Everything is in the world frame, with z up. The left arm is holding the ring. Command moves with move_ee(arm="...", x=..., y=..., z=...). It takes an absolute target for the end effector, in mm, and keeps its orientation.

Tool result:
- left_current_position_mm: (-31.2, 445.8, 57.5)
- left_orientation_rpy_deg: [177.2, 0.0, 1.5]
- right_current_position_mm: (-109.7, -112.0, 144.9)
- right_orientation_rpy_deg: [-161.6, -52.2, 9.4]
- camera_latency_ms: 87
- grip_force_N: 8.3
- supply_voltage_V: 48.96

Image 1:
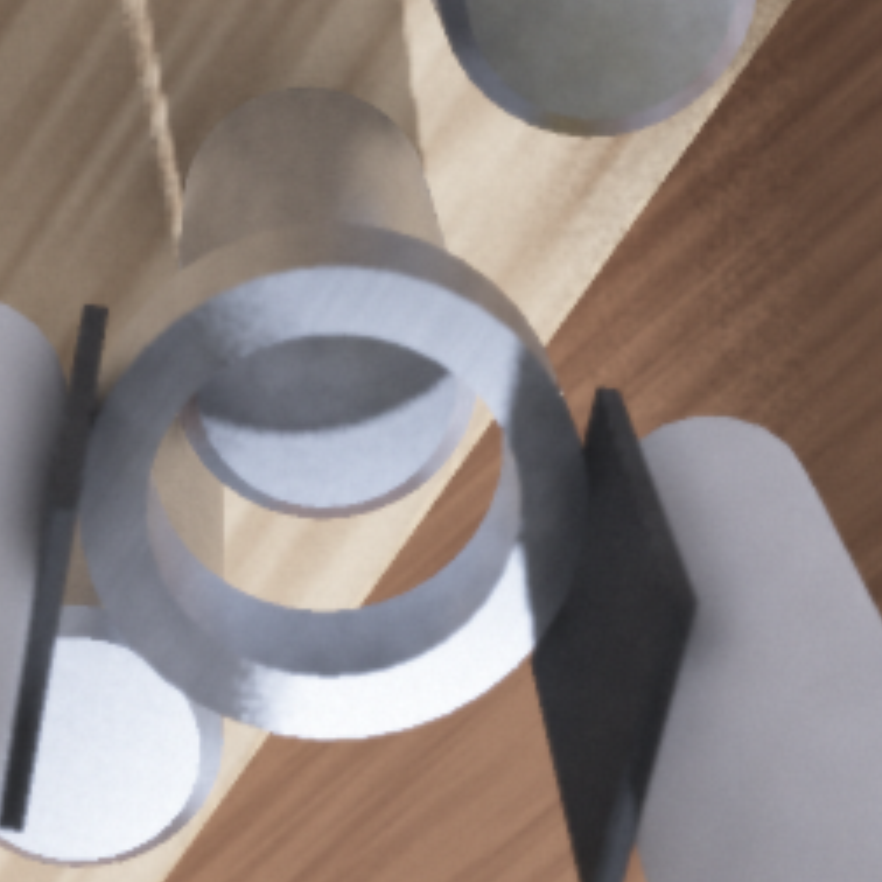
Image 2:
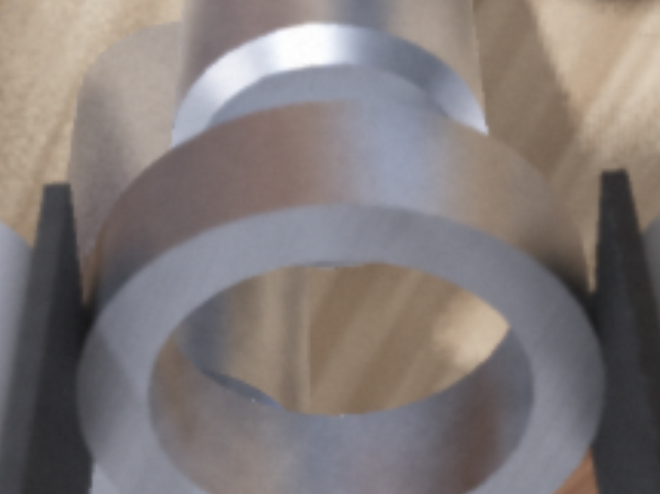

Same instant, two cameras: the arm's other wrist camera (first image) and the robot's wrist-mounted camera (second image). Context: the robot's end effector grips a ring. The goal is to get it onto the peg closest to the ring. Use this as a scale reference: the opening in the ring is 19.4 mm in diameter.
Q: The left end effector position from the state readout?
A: (-31.2, 445.8, 57.5)

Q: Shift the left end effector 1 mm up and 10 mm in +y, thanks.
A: move_ee(arm="left", x=-31.2, y=455.8, z=58.5)

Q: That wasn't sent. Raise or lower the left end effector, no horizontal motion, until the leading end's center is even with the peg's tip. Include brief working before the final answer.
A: Now at (-31.2, 445.8, 57.5)
Move by (0.0, 0.0, -9.8)
x: -31.2 + 0.0 = -31.2
y: 445.8 + 0.0 = 445.8
z: 57.5 - 9.8 = 47.7
=> move_ee(arm="left", x=-31.2, y=445.8, z=47.7)
